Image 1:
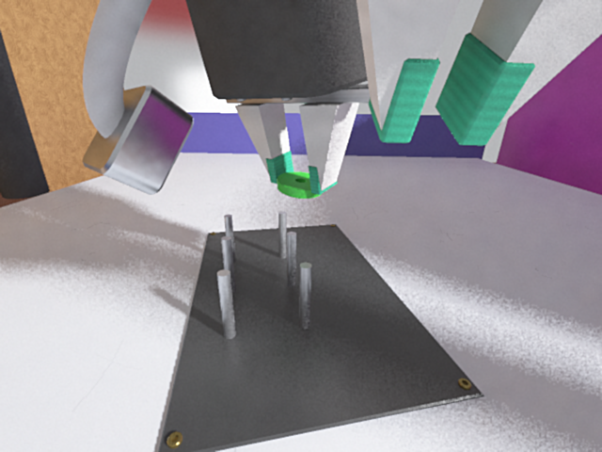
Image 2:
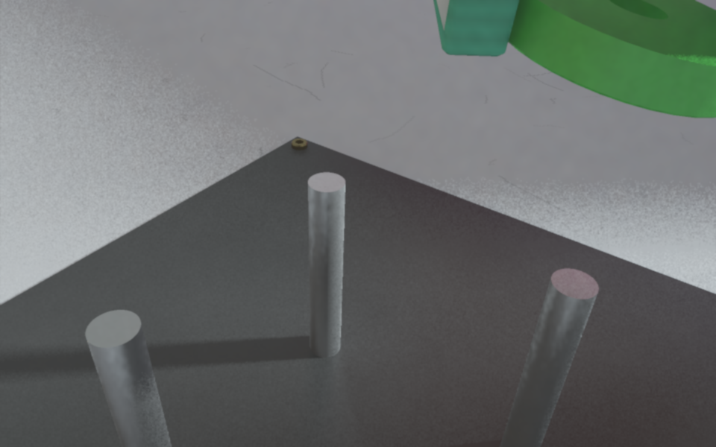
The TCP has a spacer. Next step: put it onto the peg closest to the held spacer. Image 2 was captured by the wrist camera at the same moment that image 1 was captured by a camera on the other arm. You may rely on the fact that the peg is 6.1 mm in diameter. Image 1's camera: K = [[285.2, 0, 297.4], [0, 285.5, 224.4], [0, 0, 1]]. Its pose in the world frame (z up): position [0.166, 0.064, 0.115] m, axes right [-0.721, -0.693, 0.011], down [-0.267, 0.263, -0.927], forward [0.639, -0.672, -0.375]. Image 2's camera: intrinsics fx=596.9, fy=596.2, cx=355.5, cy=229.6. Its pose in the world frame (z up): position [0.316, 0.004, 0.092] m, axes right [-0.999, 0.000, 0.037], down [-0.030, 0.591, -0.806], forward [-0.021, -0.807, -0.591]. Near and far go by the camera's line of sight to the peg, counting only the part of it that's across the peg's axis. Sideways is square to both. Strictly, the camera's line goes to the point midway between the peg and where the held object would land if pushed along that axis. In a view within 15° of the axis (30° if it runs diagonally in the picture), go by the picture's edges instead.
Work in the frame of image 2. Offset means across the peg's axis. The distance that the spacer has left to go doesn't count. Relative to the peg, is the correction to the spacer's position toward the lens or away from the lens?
Toward the lens
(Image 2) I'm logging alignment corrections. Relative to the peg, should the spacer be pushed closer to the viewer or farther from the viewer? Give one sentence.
It should be pushed closer to the viewer.
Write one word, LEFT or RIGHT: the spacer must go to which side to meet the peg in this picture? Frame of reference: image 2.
RIGHT
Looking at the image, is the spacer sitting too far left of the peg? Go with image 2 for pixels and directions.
Yes
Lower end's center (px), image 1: (300, 188)
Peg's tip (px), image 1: (291, 233)
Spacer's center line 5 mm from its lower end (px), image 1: (300, 181)
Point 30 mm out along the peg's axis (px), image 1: (291, 188)
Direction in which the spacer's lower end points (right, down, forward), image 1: [-0.10, 0.85, 0.52]
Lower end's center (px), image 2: (613, 52)
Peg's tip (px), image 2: (574, 283)
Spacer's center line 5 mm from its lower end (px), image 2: (635, 9)
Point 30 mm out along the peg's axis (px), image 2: (649, 62)
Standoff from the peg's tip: 28 mm
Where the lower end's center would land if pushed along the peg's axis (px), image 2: (555, 247)
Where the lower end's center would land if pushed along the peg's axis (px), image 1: (299, 230)
